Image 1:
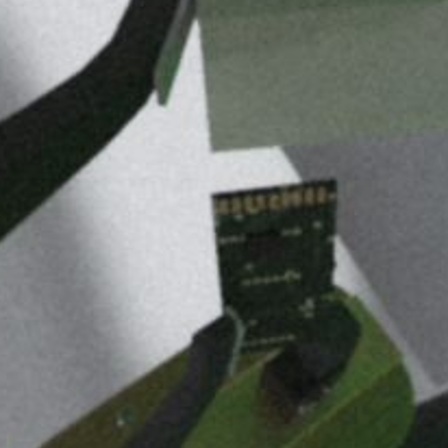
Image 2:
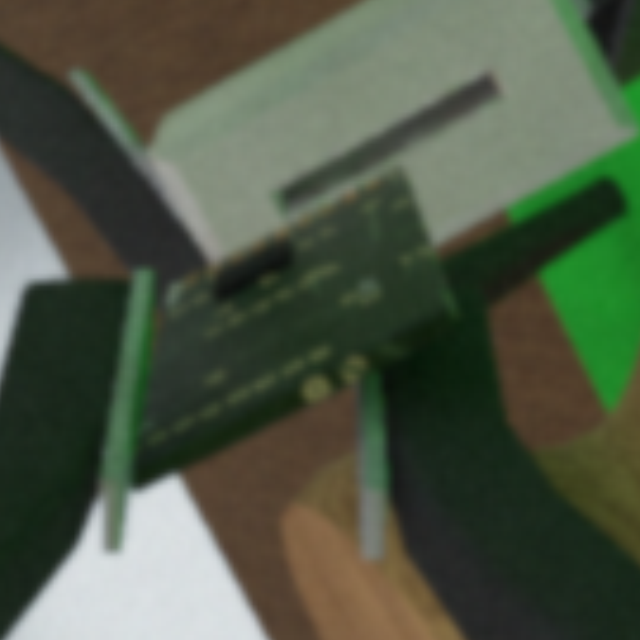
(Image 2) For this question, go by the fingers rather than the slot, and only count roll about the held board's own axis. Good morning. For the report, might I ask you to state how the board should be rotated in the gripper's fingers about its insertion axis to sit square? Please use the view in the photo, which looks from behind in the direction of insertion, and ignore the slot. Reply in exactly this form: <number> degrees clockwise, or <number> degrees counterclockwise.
29.5 degrees clockwise
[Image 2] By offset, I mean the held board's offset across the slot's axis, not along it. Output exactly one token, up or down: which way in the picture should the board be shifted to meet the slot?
up
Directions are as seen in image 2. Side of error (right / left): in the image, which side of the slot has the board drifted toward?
Left
